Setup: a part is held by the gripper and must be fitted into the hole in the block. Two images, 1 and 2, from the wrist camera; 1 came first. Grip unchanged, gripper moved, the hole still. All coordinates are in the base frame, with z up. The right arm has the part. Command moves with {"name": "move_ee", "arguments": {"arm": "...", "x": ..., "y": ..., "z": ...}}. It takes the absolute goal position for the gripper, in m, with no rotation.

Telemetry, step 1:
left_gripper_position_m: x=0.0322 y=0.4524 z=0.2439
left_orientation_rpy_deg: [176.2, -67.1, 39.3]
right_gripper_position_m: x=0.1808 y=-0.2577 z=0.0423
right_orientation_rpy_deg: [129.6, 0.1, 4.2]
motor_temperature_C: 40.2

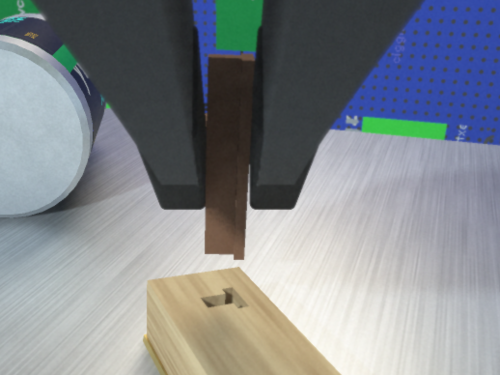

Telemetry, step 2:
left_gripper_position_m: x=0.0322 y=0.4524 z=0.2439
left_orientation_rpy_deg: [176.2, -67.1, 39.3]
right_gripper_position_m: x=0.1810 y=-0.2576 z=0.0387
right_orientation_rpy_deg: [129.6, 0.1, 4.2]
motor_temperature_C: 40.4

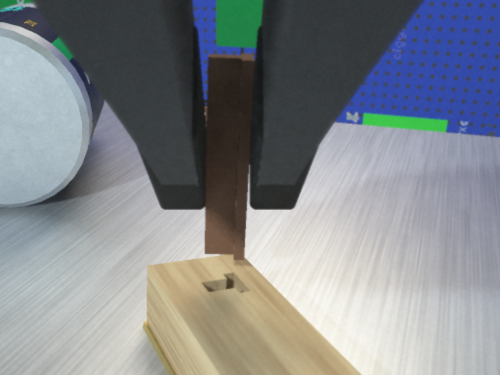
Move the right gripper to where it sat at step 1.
{"name": "move_ee", "arguments": {"arm": "right", "x": 0.1808, "y": -0.2577, "z": 0.0423}}
